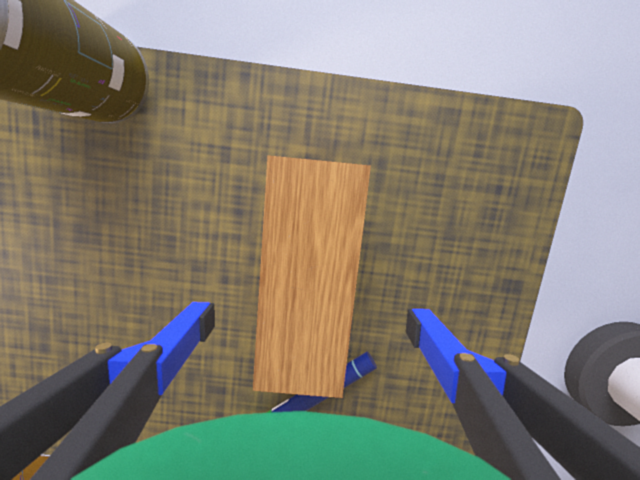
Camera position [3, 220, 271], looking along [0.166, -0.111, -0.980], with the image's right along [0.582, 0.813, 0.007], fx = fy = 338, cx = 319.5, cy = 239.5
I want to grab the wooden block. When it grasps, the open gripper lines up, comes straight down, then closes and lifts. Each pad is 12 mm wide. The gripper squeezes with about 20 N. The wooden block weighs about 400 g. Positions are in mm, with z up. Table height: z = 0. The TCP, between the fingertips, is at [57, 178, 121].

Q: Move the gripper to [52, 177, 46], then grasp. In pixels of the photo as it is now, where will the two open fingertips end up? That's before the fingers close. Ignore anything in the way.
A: [242, 264] and [374, 269]

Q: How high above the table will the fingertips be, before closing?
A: 46 mm

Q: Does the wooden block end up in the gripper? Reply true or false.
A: true

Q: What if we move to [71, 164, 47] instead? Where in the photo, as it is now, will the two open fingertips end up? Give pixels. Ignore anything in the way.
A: [243, 296] and [373, 300]

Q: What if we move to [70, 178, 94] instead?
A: [244, 313] and [407, 318]
